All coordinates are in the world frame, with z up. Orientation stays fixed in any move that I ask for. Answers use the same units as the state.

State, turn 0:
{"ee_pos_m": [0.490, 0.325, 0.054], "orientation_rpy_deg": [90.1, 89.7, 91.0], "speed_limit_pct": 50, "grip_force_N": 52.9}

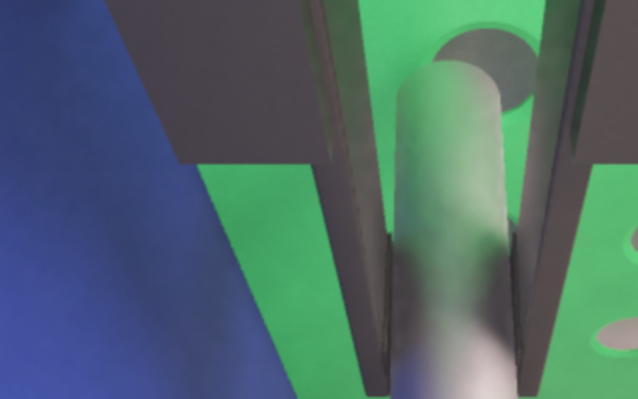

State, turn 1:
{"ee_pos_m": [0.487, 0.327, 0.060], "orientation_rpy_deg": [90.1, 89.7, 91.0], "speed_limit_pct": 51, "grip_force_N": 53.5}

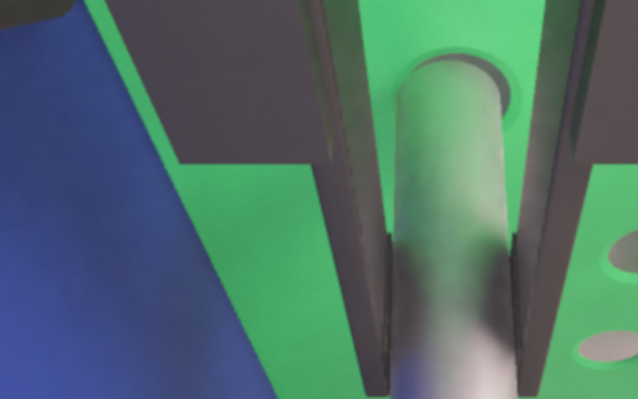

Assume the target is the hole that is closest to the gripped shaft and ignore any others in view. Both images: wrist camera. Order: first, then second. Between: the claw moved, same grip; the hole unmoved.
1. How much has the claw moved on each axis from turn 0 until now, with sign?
[-0.003, 0.002, 0.006]
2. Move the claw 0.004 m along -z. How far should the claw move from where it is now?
[0.000, 0.000, -0.004]
